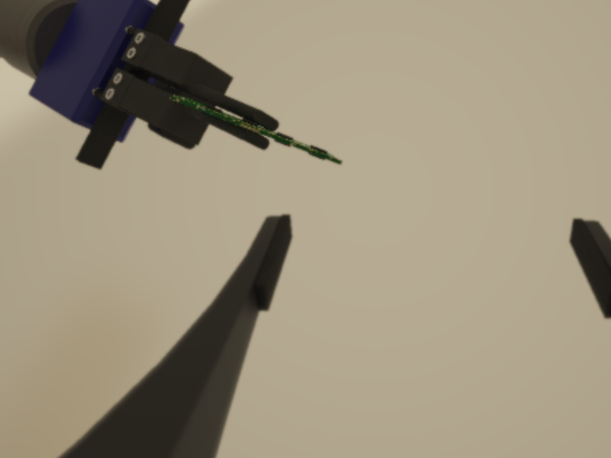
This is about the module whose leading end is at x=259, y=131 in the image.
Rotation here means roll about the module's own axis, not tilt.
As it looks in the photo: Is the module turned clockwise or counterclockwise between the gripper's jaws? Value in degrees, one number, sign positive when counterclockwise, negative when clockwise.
+6
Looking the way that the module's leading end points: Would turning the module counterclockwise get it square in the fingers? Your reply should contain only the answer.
Yes
